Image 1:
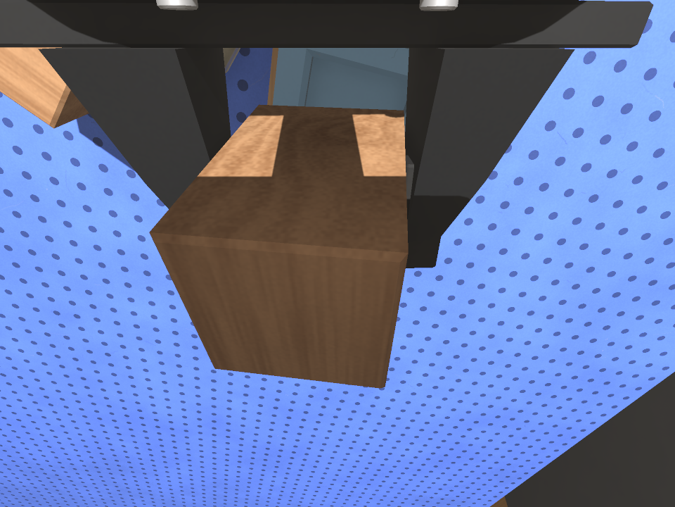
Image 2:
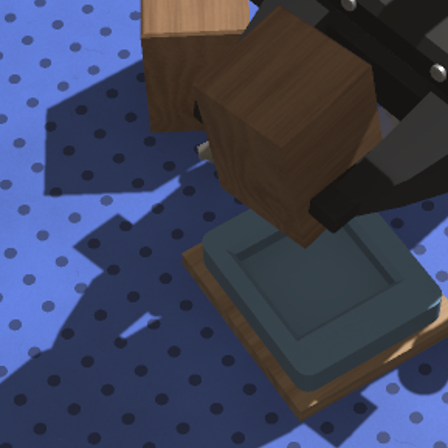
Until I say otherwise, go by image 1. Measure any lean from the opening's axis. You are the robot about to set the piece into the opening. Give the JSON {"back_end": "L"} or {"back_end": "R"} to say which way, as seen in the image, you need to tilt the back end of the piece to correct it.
{"back_end": "R"}
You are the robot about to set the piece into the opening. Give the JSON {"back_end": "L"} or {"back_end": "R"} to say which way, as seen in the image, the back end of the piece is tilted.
{"back_end": "L"}
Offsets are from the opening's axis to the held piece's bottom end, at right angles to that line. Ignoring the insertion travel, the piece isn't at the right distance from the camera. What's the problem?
It's too far from the camera.
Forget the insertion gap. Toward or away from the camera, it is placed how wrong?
Too far away from the camera
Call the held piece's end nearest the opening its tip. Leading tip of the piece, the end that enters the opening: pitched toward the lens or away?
Toward the lens
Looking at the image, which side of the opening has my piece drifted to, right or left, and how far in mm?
Left, 4.6 mm
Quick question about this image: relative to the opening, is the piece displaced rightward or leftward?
It's displaced leftward.
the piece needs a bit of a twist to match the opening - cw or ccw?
cw
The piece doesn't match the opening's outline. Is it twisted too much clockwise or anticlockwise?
anticlockwise
